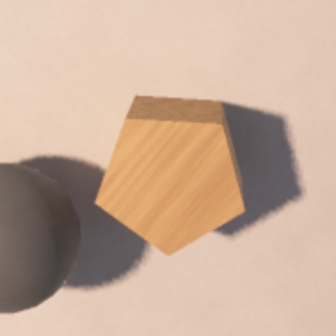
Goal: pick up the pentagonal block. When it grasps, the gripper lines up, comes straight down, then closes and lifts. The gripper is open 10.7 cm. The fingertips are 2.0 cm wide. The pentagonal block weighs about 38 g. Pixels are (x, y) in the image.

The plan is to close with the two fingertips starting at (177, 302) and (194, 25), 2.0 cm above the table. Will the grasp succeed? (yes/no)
yes
